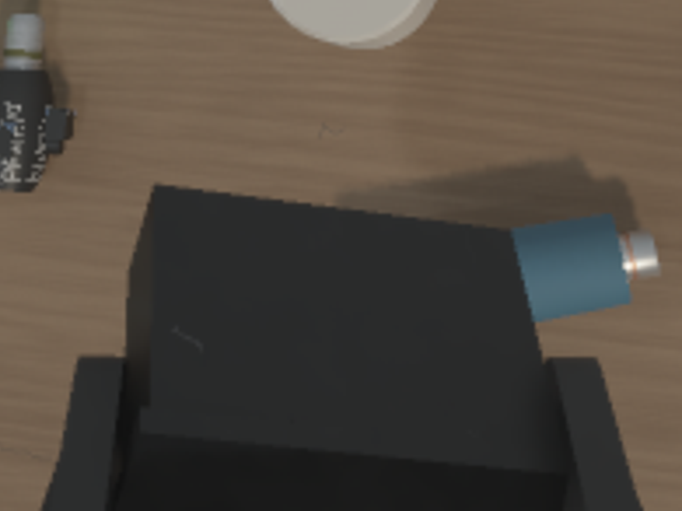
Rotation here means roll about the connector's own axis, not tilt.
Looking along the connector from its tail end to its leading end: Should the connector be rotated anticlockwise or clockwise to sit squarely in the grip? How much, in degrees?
anticlockwise, 13°
